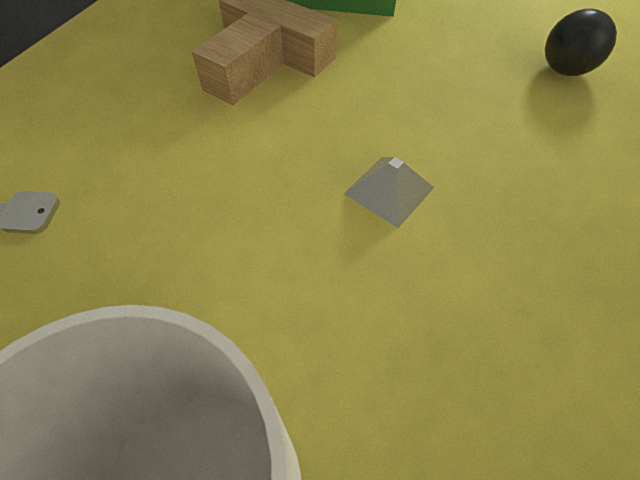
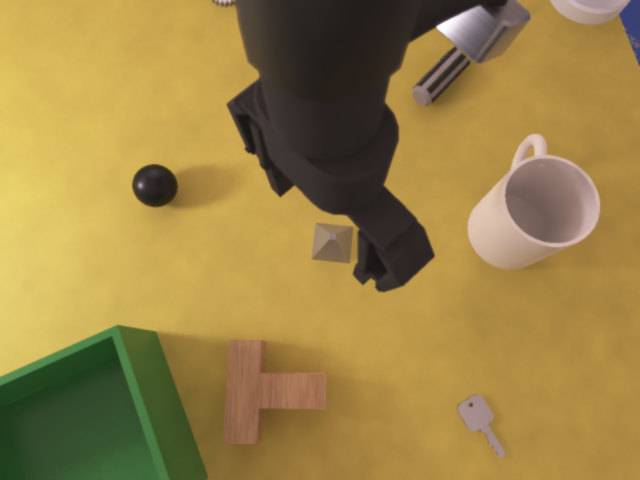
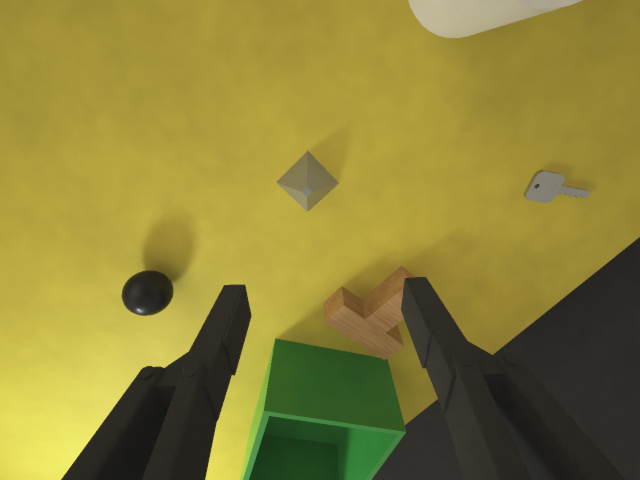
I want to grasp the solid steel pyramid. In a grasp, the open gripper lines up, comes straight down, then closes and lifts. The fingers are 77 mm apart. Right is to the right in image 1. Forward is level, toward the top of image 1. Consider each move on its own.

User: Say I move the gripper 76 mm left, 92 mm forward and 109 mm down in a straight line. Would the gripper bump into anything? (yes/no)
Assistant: yes

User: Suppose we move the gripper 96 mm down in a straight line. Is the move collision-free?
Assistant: Yes

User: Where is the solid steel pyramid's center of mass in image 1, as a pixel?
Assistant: (391, 182)

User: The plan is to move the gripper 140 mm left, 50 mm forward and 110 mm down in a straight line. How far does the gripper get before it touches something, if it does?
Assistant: About 170 mm

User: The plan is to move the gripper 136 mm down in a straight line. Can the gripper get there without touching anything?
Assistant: No
